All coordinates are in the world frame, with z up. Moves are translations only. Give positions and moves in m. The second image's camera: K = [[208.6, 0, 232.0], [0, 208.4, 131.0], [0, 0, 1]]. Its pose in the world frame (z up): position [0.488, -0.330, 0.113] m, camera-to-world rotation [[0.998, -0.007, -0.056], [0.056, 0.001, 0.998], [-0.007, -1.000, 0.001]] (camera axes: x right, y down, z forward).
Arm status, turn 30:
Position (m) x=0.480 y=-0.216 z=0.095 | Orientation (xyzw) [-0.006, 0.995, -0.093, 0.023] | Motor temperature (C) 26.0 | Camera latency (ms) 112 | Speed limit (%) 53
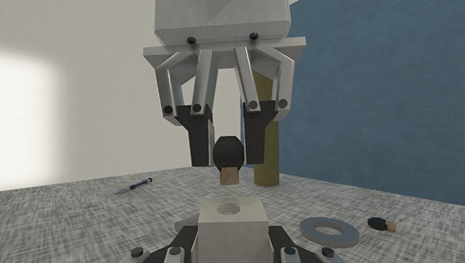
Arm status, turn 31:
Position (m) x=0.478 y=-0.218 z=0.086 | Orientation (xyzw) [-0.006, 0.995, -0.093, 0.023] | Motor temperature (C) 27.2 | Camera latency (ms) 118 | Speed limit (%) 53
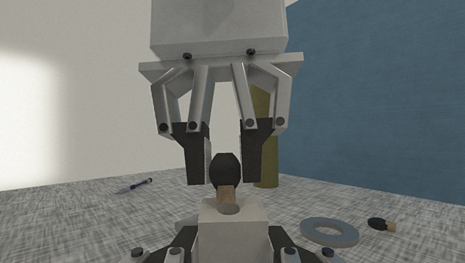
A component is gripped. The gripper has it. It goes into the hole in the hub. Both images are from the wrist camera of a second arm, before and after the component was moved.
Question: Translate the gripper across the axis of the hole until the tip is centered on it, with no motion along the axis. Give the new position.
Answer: x=0.479 y=-0.219 z=0.086
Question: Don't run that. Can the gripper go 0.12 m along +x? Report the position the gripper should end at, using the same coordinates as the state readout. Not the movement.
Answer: x=0.598 y=-0.218 z=0.086
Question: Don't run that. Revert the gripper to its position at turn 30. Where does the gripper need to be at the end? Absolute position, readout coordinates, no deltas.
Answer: x=0.480 y=-0.216 z=0.095
